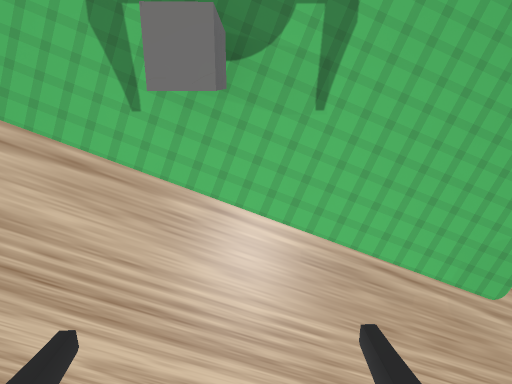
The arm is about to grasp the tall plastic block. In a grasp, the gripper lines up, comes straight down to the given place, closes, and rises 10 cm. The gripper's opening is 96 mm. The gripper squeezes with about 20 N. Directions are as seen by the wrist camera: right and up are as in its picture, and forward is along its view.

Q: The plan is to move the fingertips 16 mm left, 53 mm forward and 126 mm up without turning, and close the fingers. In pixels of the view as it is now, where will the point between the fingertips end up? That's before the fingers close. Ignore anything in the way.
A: [198, 37]

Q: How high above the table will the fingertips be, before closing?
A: 32 mm

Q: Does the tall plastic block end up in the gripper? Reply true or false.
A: true

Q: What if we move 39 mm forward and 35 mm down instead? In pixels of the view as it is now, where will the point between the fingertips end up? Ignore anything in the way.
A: [229, 376]

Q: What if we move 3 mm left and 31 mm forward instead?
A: [220, 305]
